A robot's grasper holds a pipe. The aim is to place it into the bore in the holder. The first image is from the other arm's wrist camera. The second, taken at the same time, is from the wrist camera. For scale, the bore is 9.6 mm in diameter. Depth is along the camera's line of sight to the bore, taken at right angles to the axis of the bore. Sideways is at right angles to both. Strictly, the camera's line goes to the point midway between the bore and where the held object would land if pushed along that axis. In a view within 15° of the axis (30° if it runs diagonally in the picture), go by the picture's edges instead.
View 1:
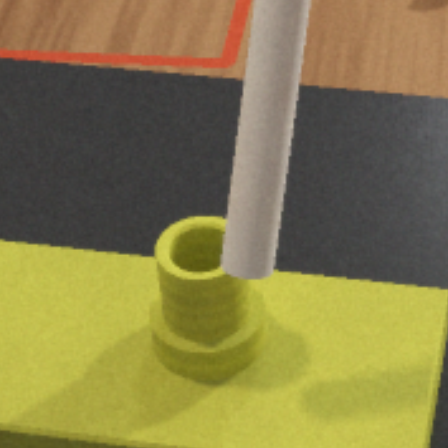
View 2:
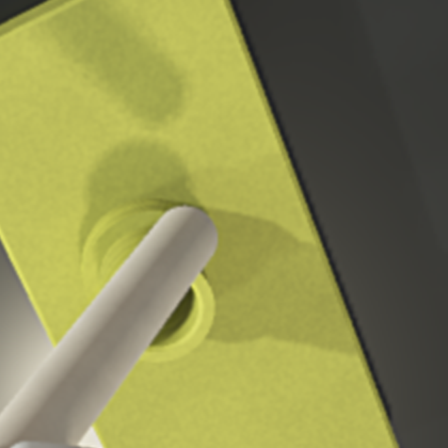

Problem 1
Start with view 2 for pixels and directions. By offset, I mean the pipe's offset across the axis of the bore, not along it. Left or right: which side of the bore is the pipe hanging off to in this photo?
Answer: right

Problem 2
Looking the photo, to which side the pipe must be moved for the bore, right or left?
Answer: Left
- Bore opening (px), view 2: (159, 311)
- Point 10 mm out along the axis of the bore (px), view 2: (167, 342)
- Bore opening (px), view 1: (201, 247)
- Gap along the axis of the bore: 3 mm

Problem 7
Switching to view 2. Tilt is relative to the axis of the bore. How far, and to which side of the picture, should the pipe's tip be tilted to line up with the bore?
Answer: 22° to the left

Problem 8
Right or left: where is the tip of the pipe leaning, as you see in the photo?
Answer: right
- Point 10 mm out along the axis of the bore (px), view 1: (196, 194)
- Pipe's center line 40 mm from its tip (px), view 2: (72, 387)
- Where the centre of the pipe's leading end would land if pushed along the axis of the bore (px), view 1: (248, 284)
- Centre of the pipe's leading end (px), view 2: (186, 236)
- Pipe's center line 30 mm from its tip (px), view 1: (274, 64)
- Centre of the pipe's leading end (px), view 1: (246, 268)

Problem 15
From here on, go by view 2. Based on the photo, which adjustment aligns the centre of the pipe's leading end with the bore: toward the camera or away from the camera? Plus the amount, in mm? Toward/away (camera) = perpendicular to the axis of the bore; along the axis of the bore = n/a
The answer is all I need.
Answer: Away, 9 mm

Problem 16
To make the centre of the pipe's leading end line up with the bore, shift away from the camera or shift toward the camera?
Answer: Away
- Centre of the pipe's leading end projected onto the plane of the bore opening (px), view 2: (183, 228)

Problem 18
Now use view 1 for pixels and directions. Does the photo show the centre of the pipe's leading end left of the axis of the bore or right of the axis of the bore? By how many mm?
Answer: Right, 6 mm

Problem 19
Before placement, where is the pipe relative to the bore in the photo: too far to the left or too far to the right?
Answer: It's too far to the right.
